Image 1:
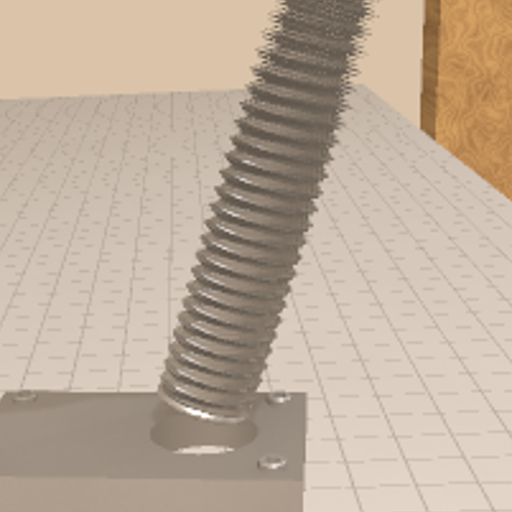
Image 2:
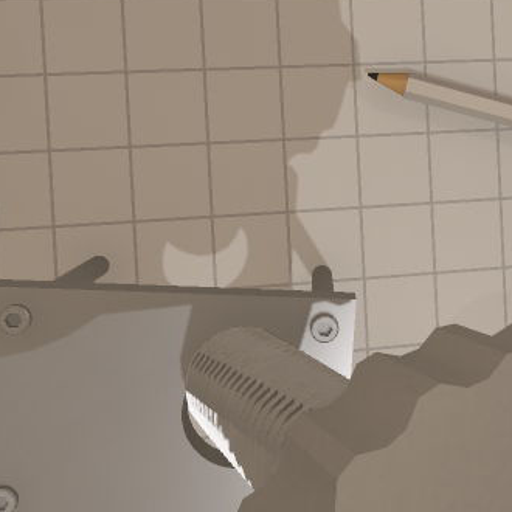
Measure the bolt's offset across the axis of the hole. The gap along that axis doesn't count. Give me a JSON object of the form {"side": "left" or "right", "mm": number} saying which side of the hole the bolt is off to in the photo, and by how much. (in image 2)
{"side": "left", "mm": 2.1}
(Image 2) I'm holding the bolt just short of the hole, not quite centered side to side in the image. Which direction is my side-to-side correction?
Rightward.
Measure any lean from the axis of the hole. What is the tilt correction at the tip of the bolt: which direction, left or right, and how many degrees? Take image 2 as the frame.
Right, 16.7°
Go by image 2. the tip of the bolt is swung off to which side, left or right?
left
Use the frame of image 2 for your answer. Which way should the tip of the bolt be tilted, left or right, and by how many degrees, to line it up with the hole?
Right, 16.7 degrees
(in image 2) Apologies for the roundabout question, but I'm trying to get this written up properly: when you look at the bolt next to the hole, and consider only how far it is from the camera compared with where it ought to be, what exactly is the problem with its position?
It's too close to the camera
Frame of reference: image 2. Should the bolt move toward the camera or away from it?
away
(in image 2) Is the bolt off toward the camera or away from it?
toward
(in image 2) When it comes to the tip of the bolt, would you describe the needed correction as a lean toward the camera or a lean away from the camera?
Toward
